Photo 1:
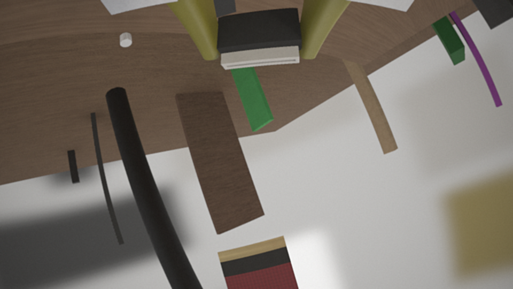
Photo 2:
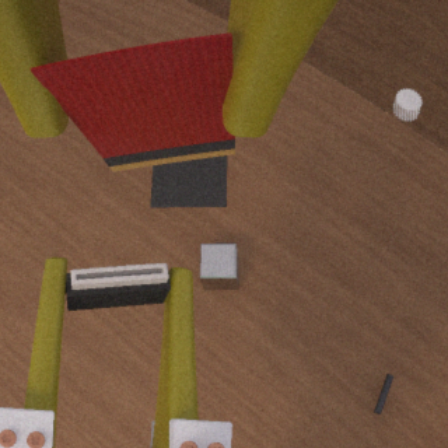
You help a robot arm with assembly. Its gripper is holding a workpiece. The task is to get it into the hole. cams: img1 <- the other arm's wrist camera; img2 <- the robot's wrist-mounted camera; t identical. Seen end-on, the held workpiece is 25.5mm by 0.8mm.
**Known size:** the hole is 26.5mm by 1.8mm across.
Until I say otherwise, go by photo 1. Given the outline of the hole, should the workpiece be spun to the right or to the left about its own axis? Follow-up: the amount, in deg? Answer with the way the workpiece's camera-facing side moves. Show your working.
Across its tip, its midline runs from (218, 251) to (282, 235)
Matched to the hole, that would run from (218, 251) to (282, 235)
So it's rolled about 0°
So: 0 deg

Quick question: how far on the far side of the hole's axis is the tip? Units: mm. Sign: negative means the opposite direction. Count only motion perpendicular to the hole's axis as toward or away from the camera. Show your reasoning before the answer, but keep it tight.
Photo 1: tip at (249, 244), hole at (260, 63)
Photo 2: tip at (173, 160), hole at (120, 273)
Let g be the gap along the axis, d the offset away from photo 1's camera, and s the offset to the right in photo 1
s ≈ -5.5 mm
In photo 1 it looks 60.6 mm out along the axis: 0.9 g + 0.43 d + 0.01 s = 60.6
In photo 2 it looks 25.4 mm out along the axis: 0.36 g + 0.92 d - 0.13 s = 25.4
Solving: g = 67.1 mm, d = 0.6 mm
So: 0.6

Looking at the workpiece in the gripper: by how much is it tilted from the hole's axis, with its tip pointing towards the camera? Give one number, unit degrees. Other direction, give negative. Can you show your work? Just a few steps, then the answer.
Tip at (249, 244)
10 mm back along its center line: (256, 270)
If it were straight, that would be at (250, 269)
The difference has a component of 3.0 px nearer to the camera
At about 1.09 px/mm, that's 3.0 / 1.09 = 2.8 mm
Its back end leans asin(2.8 / 10) = 16° that way, so its tip points further from the camera
So: -16

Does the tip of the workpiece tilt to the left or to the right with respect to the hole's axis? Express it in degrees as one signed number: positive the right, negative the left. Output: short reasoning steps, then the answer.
Tip at (249, 244)
10 mm back along its center line: (256, 270)
If it were straight, that would be at (250, 269)
The difference has a component of 6.6 px to the right
At about 2.75 px/mm, that's 6.6 / 2.75 = 2.4 mm
Its back end leans asin(2.4 / 10) = 14° that way, so its tip points to the left
So: -14

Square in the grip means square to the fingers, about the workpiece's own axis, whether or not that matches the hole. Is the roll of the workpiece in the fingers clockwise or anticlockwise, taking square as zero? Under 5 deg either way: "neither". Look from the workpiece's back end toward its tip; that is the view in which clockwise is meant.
anticlockwise

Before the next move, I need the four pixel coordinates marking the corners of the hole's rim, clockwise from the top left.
(226, 66), (295, 59), (295, 61), (227, 68)

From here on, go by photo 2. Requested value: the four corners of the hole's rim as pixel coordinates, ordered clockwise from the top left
(76, 273), (162, 267), (163, 272), (76, 279)

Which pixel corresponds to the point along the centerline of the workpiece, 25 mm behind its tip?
(158, 121)

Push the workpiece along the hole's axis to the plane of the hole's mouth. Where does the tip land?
(138, 272)

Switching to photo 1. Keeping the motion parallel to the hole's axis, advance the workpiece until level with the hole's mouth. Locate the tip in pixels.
(245, 64)

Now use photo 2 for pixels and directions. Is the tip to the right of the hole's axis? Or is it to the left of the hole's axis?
right

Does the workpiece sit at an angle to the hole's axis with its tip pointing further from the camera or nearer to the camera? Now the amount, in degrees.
19 deg further

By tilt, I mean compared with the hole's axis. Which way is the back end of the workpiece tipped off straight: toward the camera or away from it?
The back end is tipped toward the camera.
